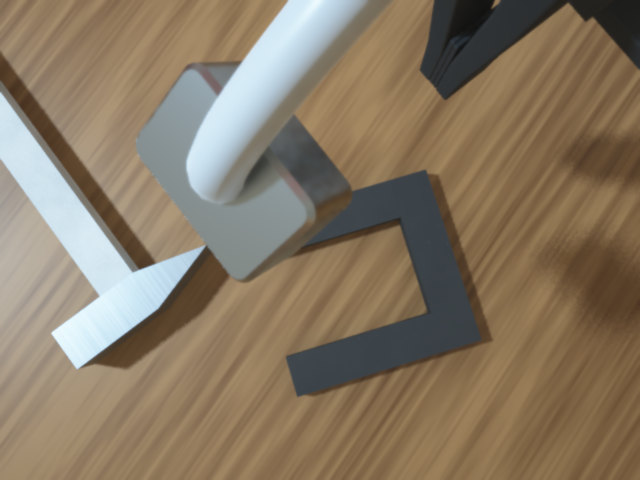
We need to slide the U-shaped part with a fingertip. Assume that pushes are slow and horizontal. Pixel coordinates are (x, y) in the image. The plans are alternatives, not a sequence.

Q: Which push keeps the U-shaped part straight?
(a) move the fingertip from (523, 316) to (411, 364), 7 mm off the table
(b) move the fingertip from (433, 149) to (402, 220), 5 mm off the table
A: (b)

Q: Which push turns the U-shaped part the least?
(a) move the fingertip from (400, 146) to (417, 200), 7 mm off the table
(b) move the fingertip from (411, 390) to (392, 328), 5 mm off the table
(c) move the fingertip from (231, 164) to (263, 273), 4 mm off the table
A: (b)

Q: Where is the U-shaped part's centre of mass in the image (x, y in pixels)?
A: (377, 276)

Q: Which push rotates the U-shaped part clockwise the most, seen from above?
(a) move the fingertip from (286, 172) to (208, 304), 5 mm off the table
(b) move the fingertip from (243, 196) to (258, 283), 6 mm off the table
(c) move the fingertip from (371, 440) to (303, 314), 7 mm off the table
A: (c)

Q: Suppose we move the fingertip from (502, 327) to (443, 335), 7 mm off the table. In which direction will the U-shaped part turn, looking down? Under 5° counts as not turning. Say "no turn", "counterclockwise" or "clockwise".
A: clockwise

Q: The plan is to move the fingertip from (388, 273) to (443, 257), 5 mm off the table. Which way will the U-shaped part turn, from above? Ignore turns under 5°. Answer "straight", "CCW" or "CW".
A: straight

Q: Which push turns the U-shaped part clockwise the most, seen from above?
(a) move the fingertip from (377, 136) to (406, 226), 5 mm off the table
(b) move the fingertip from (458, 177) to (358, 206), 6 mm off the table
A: (a)
